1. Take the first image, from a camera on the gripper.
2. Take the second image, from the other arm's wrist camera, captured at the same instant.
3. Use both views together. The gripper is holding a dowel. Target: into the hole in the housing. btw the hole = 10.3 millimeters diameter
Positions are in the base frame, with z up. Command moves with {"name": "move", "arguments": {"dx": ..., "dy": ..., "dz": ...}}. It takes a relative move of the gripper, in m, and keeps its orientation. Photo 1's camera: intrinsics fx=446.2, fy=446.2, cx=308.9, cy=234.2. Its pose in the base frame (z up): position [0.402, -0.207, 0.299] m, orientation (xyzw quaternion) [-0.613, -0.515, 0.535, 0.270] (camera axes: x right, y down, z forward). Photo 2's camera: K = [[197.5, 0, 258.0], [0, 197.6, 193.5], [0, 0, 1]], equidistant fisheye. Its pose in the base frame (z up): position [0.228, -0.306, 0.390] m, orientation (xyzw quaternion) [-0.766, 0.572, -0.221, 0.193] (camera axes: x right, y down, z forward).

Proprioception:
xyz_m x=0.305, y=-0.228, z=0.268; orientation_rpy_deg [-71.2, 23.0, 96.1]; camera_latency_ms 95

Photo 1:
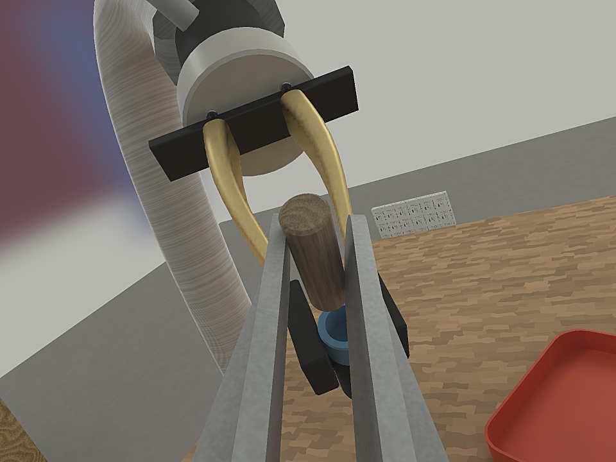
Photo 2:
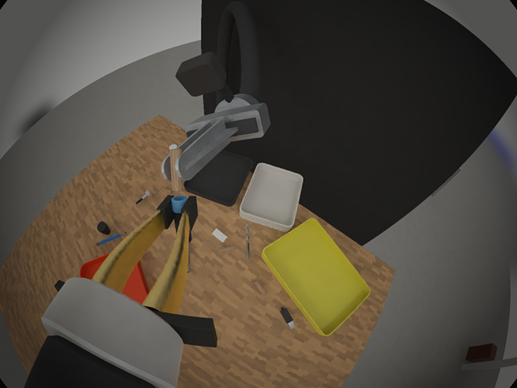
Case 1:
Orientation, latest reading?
[-71.2, 23.0, 96.1]

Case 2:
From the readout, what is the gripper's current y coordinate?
-0.228 m

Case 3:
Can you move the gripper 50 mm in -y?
{"name": "move", "arguments": {"dx": 0.000, "dy": -0.050, "dz": 0.000}}
